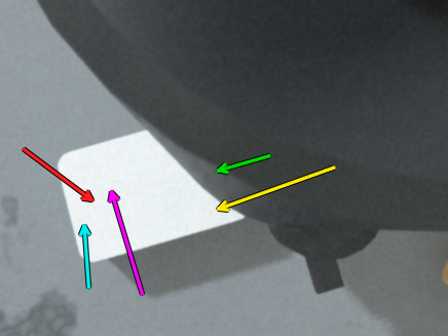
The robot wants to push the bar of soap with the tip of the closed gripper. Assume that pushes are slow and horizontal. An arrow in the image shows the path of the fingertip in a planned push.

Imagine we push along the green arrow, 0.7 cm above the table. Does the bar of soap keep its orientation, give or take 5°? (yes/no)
yes
